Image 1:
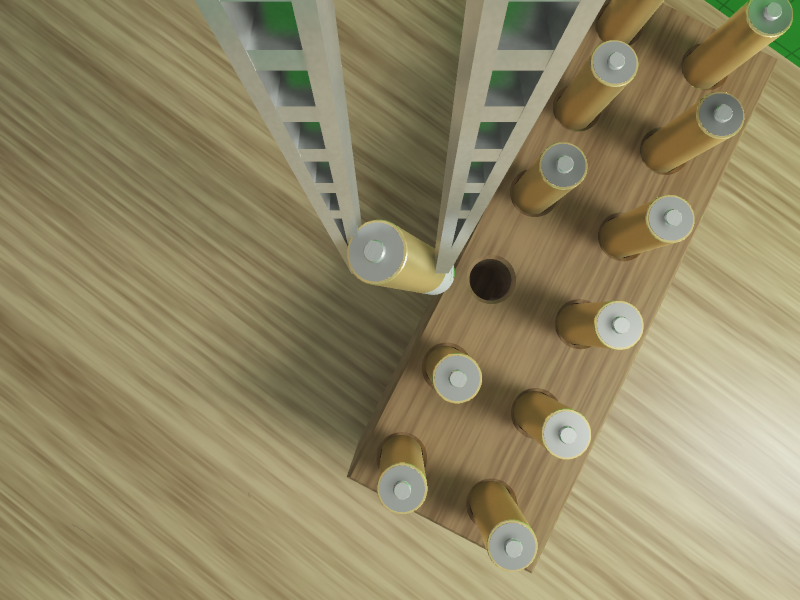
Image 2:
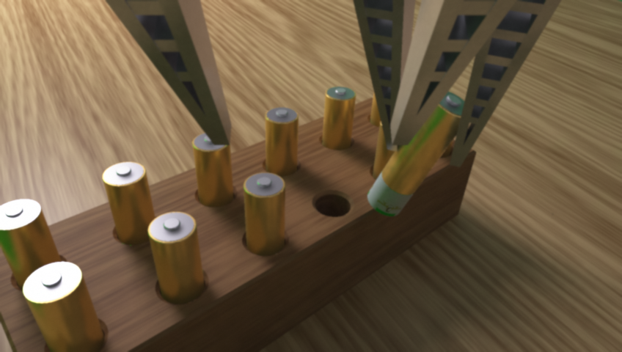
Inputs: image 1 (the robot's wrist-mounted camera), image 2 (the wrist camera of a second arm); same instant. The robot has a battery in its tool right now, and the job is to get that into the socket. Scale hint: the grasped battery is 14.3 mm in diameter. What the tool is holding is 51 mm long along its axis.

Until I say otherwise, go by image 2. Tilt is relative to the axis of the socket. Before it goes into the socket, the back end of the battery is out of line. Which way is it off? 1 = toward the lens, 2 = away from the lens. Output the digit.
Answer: 1
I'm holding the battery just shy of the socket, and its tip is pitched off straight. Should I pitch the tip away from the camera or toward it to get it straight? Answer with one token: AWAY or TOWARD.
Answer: TOWARD
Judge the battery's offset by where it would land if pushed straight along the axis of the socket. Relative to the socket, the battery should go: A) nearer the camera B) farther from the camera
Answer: B
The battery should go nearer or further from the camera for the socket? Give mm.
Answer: Further, 6 mm.
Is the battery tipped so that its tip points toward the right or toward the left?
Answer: Its tip points toward the left.
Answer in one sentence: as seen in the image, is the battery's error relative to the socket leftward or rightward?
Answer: Its error is rightward.
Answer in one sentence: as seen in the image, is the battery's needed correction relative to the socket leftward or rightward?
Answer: Its needed correction is leftward.
